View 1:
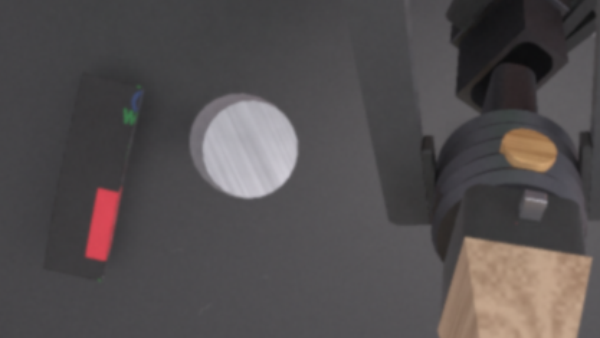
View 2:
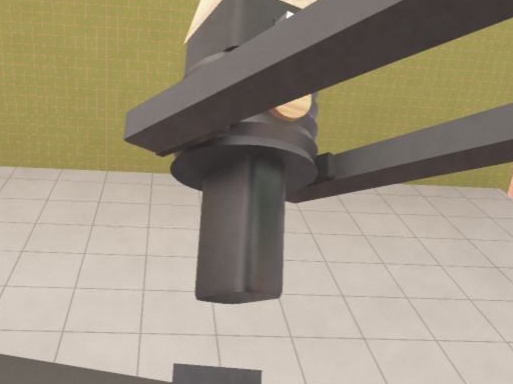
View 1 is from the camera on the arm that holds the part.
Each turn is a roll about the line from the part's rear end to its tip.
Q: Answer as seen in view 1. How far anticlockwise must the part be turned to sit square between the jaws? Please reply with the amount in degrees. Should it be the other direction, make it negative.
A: 15
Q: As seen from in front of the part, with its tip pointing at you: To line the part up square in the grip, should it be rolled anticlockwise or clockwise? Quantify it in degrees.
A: Clockwise, 15 degrees
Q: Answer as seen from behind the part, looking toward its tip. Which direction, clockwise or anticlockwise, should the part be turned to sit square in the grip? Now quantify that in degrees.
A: Anticlockwise, 15 degrees
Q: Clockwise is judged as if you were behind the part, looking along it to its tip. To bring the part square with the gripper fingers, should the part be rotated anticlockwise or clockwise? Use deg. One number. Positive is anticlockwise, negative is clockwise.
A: 15
